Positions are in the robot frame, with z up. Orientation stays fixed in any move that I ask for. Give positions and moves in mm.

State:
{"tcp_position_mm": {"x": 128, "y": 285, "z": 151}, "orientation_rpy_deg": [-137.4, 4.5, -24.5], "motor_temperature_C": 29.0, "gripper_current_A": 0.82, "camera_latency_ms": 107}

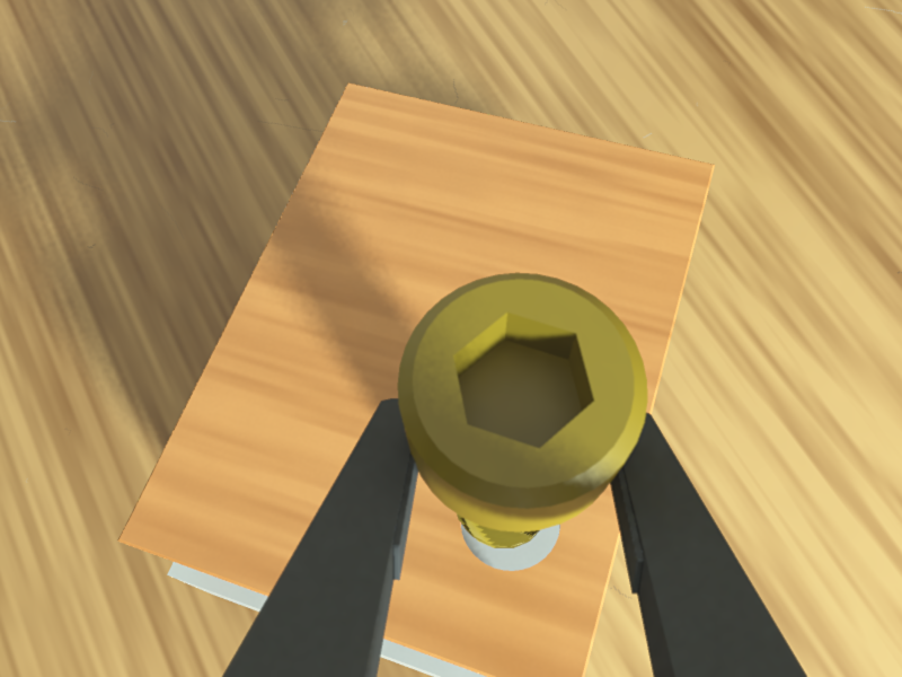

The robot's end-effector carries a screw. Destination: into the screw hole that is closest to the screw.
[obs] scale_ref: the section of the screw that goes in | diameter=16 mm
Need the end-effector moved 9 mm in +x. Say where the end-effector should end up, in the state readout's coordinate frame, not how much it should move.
{"x": 137, "y": 285, "z": 151}
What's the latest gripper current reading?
0.82 A
